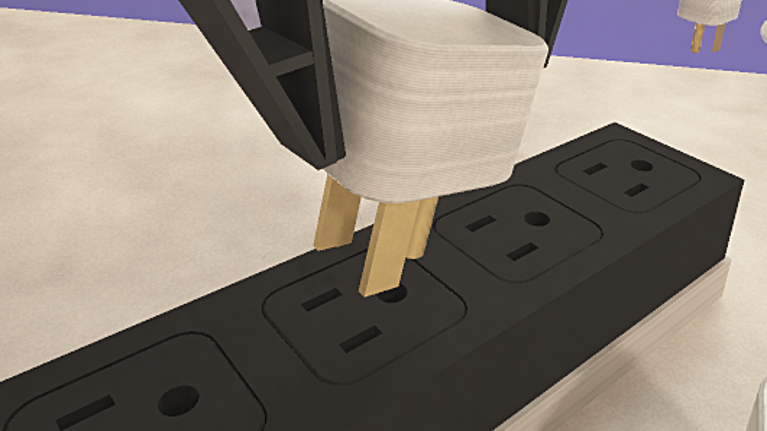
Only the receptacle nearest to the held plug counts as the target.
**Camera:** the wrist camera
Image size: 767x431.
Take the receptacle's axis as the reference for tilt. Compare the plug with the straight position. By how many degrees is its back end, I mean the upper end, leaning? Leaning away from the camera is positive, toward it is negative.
+4.0°
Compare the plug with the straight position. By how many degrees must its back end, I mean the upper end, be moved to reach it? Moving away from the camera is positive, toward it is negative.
-4.0°
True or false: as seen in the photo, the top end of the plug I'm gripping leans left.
False
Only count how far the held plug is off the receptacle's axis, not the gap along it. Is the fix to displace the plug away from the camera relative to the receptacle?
Yes
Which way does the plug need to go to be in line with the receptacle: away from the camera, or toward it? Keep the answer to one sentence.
It needs to go away from the camera.
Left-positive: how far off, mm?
-3 mm
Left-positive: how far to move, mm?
3 mm
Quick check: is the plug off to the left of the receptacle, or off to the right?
It's off to the right.
